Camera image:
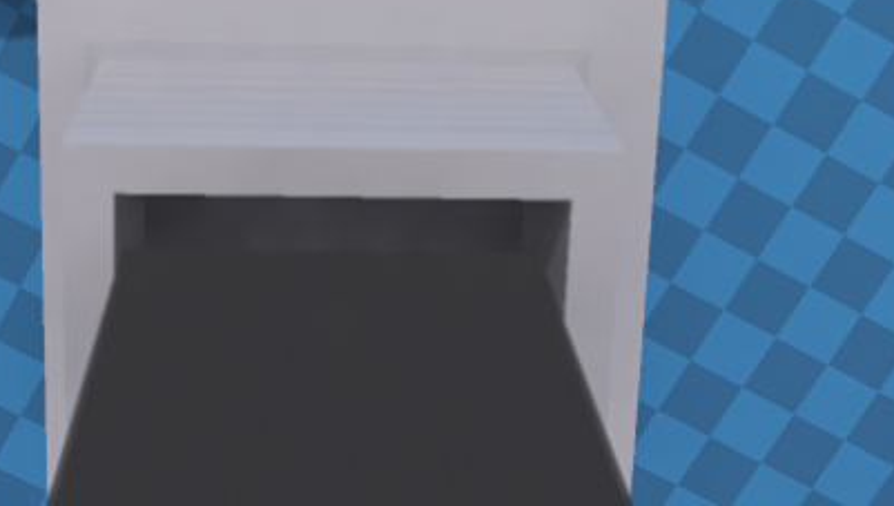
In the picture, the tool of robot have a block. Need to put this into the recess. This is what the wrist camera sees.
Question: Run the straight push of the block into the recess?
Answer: Yes. It's lined up and straight, so guide it straight in.

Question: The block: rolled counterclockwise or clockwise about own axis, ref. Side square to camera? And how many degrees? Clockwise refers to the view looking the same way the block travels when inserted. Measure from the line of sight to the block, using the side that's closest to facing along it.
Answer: clockwise, 2.8°

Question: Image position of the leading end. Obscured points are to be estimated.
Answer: (327, 389)

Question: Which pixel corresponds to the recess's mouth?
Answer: (339, 360)

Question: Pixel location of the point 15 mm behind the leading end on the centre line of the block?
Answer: (330, 475)

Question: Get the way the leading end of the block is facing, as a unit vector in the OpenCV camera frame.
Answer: [-0.03, -0.22, 0.98]

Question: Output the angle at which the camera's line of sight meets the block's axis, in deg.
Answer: 28.8°

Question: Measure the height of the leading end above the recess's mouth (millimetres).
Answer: 4 mm

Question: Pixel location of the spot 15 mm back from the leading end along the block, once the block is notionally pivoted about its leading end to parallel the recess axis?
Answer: (330, 475)

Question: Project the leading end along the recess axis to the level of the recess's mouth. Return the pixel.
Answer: (327, 368)

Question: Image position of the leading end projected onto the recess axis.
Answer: (340, 381)
